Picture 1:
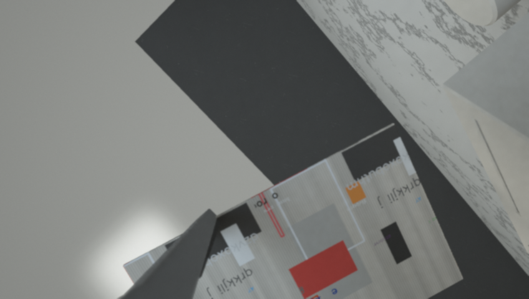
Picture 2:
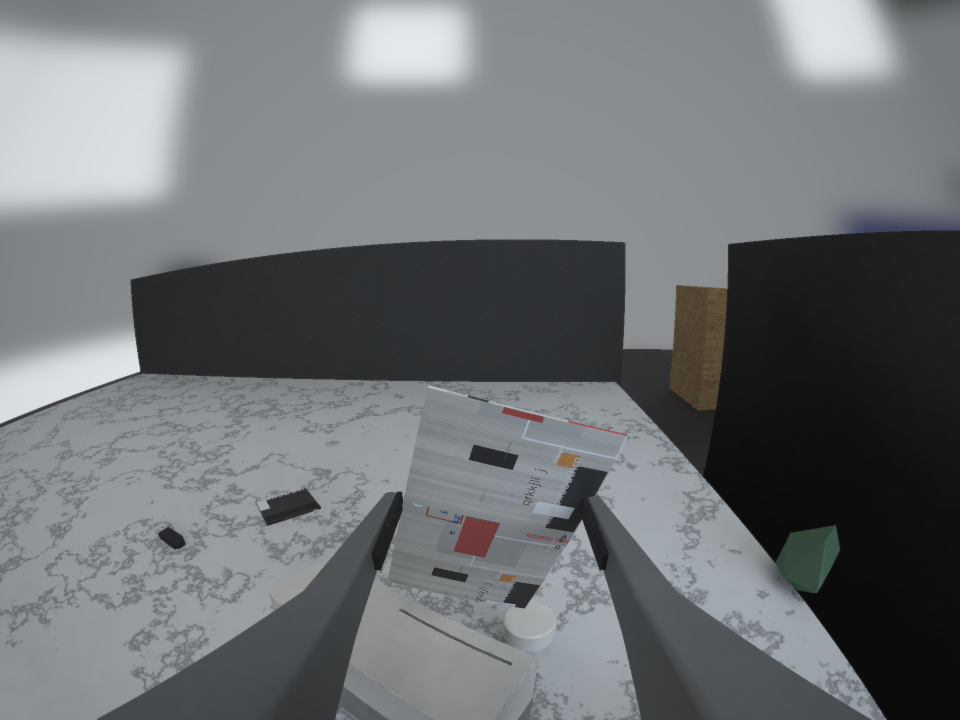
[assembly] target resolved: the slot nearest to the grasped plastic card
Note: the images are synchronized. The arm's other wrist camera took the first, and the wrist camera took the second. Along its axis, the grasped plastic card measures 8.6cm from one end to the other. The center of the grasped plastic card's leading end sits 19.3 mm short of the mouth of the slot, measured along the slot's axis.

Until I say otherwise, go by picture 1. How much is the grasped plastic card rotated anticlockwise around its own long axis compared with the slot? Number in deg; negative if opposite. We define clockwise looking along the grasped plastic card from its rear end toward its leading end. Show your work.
Across its leading end, its midline runs from (395, 127) to (461, 274)
Matched to the slot, that would run from (424, 143) to (433, 248)
So it's rolled about 30° anticlockwise
Final answer: 30

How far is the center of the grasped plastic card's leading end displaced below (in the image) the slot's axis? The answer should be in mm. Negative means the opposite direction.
-5.2

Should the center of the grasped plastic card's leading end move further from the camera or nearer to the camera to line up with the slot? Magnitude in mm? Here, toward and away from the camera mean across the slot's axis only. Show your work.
Picture 1: leading end at (429, 203), slot at (499, 174)
Picture 2: leading end at (457, 597), slot at (451, 636)
Let g be the gap along the axis, d the offset away from picture 1's camera, and s the offset downward in picture 1
s ≈ -5.2 mm
In picture 1 it looks 19.4 mm out along the axis: 0.98 g + 0.2 d = 19.4
In picture 2 it looks 15.5 mm out along the axis: 0.61 g + 0.73 d - 0.3 s = 15.5
Solving: g = 19.2 mm, d = 3.1 mm
Final answer: 3.1 mm nearer

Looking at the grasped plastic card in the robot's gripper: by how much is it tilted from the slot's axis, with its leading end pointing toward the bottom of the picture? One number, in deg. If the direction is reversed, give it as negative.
8

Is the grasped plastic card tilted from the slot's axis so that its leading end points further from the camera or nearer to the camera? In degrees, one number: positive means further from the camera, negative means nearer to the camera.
17

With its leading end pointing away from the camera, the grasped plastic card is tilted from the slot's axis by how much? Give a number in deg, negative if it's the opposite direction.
17
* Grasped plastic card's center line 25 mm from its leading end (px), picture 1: (356, 242)
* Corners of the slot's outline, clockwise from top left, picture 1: (472, 120), (477, 123), (519, 214), (515, 211)
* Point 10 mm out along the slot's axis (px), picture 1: (469, 196)
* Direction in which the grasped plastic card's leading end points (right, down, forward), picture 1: [0.89, -0.46, 0.05]
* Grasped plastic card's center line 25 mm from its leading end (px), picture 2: (473, 560)
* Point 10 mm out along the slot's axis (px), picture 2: (450, 621)
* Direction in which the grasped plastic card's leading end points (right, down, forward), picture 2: [-0.25, 0.89, 0.38]
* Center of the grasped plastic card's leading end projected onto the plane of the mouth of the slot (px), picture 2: (459, 627)
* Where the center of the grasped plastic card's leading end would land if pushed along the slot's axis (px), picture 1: (483, 161)

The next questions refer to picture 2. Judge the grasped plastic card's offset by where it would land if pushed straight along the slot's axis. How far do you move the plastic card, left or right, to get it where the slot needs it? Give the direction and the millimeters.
3.6 mm left

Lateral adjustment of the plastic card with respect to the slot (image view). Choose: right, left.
Left
